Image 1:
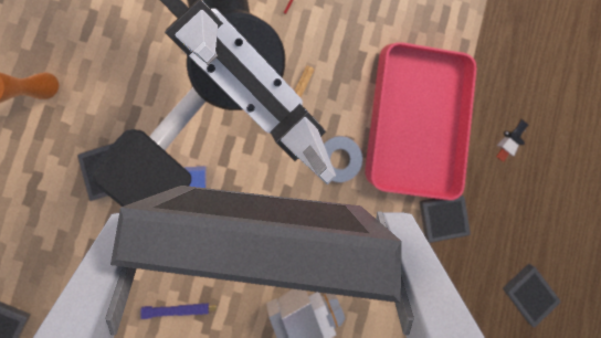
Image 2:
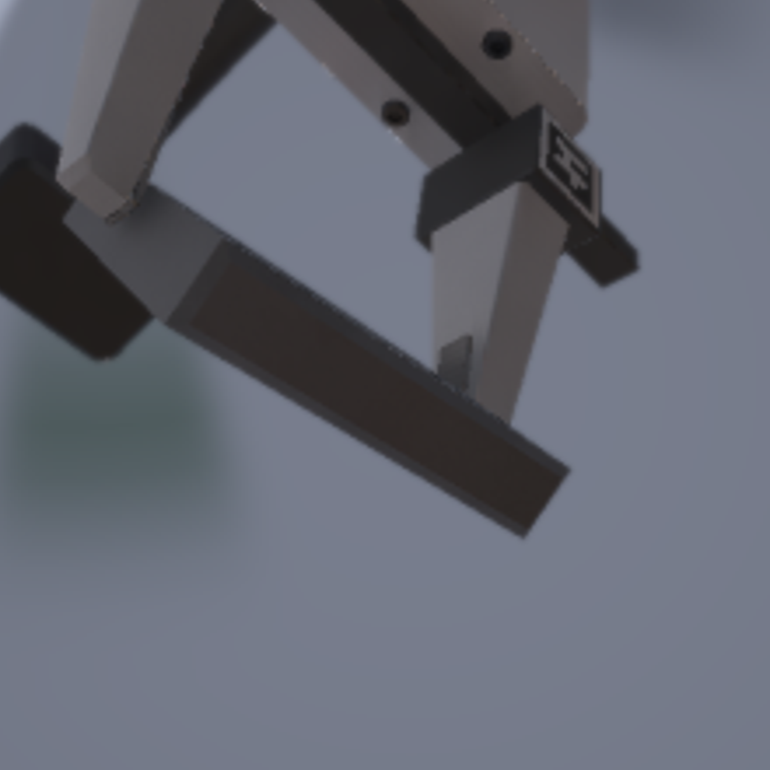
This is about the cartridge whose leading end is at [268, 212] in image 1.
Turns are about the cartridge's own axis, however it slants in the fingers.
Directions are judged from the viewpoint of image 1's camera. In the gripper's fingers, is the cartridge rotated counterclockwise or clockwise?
Clockwise
